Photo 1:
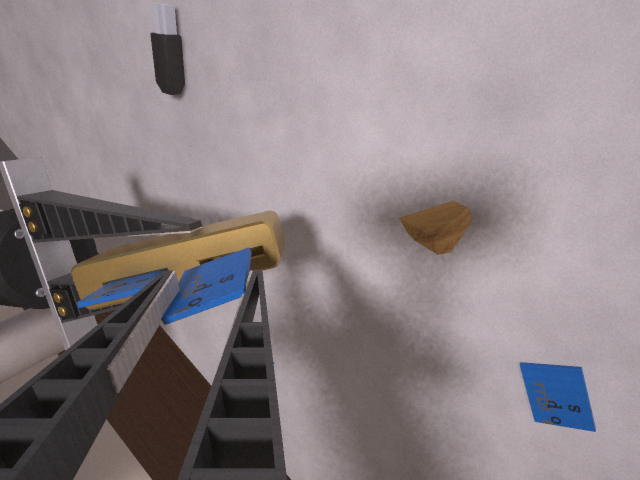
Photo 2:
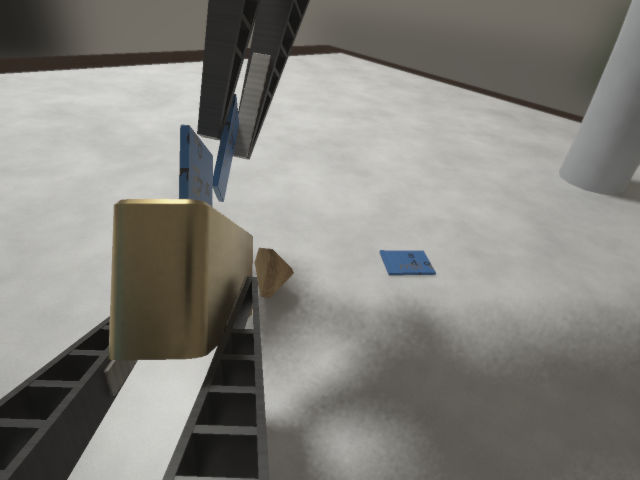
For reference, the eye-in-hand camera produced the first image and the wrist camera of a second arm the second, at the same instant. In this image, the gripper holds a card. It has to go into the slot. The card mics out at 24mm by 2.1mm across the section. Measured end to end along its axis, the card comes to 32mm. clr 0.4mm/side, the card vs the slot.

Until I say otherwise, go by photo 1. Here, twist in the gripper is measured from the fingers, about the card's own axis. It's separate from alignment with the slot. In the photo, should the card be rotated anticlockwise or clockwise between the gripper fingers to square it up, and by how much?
It should be rotated 18° clockwise between the fingers.
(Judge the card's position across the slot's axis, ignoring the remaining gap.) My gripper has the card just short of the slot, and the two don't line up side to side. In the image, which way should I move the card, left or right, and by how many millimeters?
Right, 1.9 mm
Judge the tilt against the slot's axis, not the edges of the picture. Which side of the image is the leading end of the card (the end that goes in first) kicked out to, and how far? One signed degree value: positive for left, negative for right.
5°
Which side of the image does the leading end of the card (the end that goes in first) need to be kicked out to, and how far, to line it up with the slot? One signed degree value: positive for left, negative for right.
-5°
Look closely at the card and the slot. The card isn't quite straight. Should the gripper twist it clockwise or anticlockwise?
clockwise
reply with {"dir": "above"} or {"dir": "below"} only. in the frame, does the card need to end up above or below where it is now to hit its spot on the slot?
{"dir": "below"}
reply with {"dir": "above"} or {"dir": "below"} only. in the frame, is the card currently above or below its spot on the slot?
{"dir": "above"}
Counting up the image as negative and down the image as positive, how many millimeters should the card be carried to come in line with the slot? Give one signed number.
+2.1 mm
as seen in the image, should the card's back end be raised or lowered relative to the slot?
it should be raised.
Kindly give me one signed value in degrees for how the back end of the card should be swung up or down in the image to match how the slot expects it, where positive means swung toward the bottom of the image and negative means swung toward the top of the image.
-9°
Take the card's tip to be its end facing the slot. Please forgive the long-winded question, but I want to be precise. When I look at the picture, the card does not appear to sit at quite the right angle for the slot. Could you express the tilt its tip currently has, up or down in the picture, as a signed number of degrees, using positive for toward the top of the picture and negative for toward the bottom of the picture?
+9°
